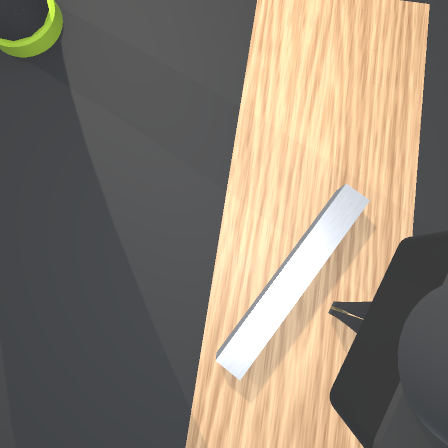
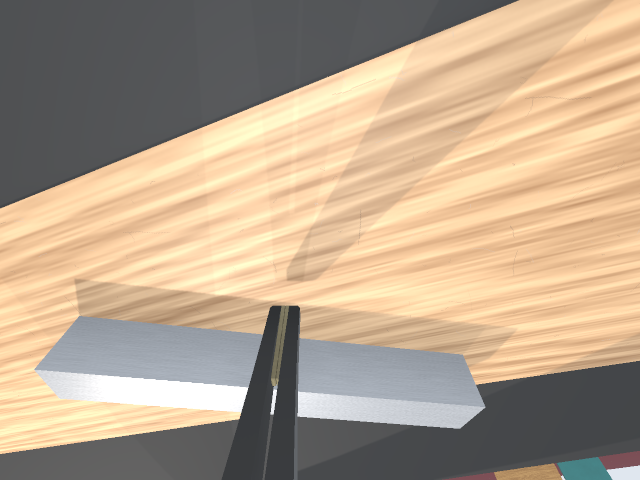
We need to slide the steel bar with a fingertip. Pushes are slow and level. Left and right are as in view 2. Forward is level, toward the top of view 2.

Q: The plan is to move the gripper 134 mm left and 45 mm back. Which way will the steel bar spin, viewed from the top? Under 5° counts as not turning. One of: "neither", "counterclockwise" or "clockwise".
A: counterclockwise

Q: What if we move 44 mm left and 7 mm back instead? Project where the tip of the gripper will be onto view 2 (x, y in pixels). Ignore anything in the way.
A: (196, 317)

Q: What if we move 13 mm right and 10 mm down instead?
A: (313, 292)

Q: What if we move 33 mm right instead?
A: (357, 309)

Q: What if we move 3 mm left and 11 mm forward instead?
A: (278, 292)
